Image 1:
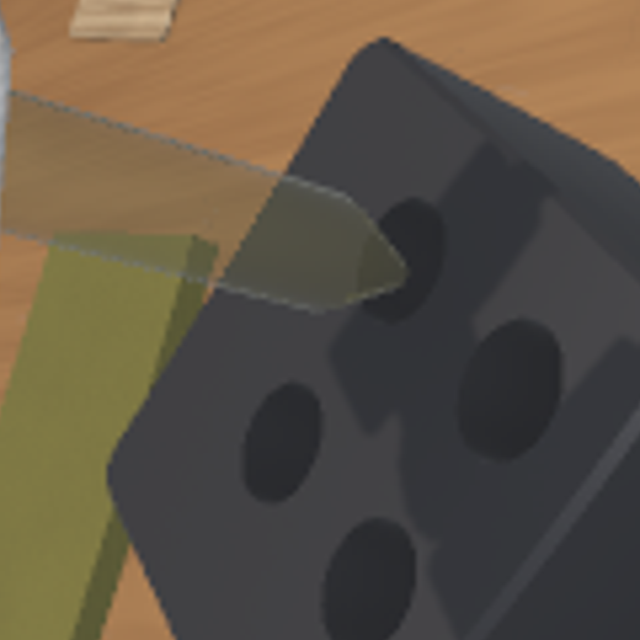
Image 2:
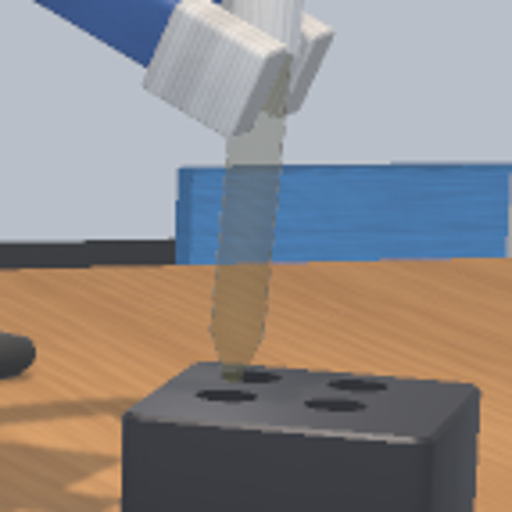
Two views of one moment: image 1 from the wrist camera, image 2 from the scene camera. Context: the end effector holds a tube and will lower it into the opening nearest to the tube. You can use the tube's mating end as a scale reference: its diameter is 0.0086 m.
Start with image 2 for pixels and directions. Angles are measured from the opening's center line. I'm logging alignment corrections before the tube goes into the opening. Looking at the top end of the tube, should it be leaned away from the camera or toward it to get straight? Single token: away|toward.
toward
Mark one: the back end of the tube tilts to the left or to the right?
right
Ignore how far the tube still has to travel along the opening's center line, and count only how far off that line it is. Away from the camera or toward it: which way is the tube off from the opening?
away
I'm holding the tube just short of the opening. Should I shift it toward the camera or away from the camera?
I should shift it toward the camera.
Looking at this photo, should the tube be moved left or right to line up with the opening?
It should be moved left.
